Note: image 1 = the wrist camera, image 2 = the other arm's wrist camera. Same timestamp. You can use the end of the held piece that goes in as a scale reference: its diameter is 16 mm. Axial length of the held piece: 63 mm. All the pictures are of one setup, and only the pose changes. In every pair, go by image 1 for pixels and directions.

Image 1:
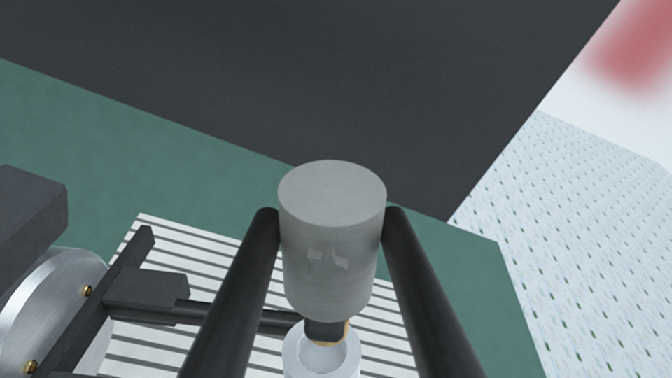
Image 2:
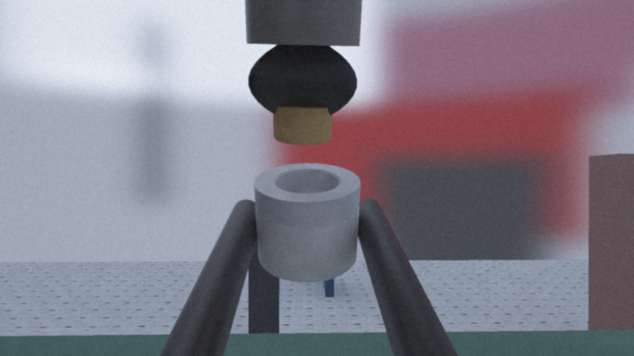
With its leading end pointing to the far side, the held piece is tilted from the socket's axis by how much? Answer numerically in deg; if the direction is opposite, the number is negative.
1

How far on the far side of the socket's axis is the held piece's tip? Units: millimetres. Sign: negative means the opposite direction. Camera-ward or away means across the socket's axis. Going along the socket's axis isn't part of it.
1.1

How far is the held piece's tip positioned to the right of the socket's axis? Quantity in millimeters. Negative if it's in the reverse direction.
1.8
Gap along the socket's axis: 11.8 mm

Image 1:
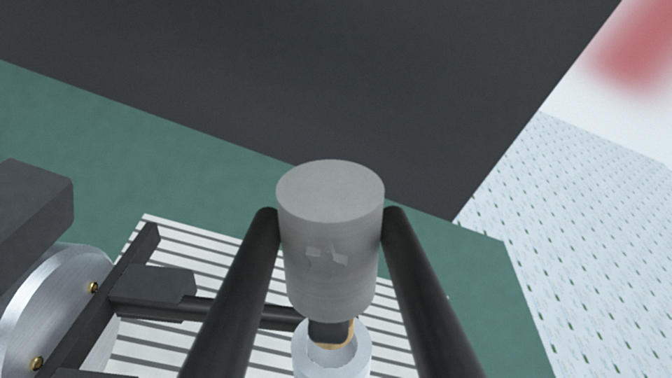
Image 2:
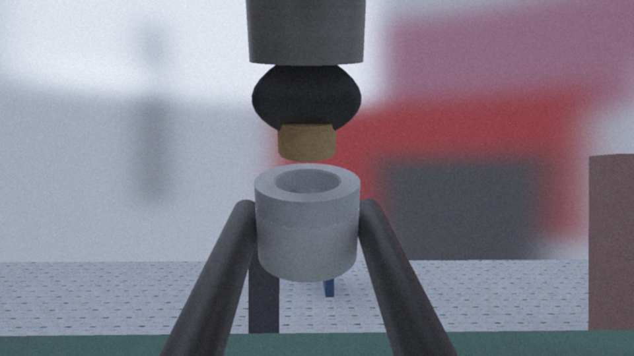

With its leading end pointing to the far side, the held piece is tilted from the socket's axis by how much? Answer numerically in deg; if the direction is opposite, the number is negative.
0

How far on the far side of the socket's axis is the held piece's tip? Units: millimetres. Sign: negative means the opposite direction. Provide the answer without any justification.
0.0

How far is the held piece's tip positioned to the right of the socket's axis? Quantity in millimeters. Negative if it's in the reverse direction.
0.0
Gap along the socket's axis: 8.0 mm

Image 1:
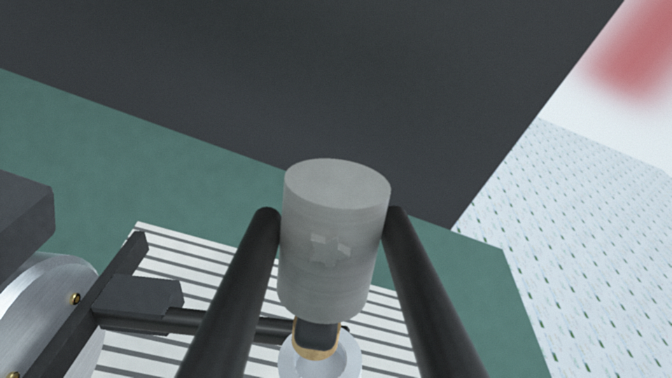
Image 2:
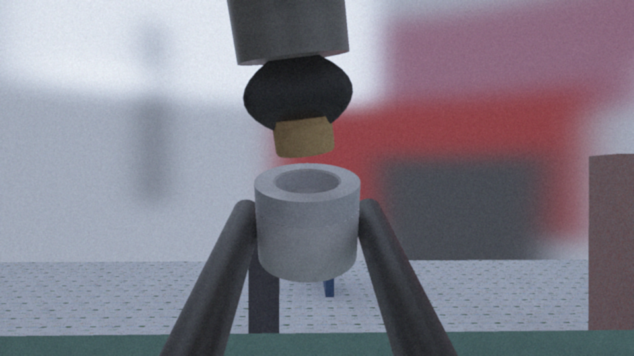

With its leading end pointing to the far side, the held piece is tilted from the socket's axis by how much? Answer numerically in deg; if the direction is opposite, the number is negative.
-6

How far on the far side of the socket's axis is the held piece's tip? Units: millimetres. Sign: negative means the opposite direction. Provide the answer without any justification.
0.6

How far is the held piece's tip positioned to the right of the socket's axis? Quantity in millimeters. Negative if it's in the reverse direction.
-1.6
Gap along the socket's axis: 9.0 mm

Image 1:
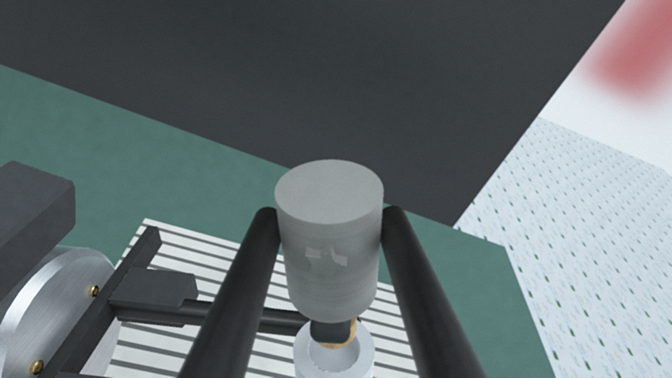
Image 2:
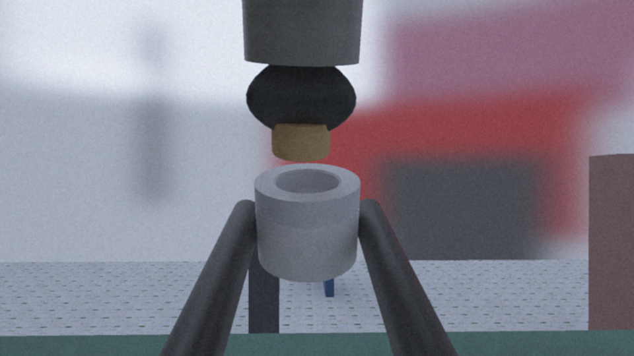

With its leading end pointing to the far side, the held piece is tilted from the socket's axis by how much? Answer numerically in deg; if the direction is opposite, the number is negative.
1

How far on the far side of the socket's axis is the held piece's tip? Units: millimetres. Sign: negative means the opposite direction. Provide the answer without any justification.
1.7

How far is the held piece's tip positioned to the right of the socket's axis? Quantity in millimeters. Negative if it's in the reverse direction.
0.0
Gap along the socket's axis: 8.2 mm

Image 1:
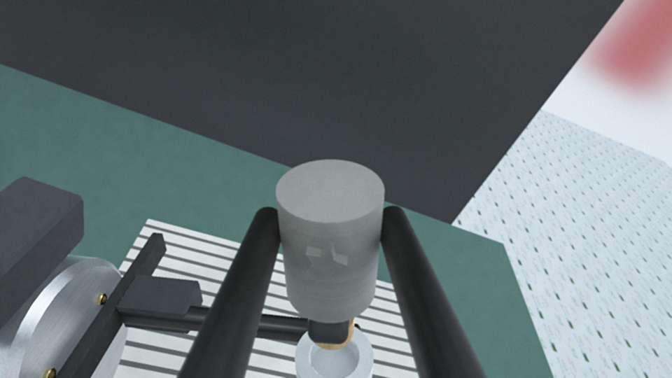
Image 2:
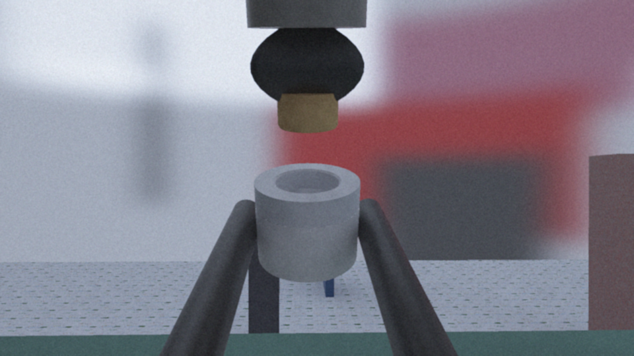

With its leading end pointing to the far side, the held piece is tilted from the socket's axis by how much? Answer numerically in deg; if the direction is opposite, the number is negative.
0

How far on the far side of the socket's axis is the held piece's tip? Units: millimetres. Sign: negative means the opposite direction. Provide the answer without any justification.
-0.2

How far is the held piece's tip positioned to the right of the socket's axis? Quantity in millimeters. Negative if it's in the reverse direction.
-1.0
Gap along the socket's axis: 15.8 mm
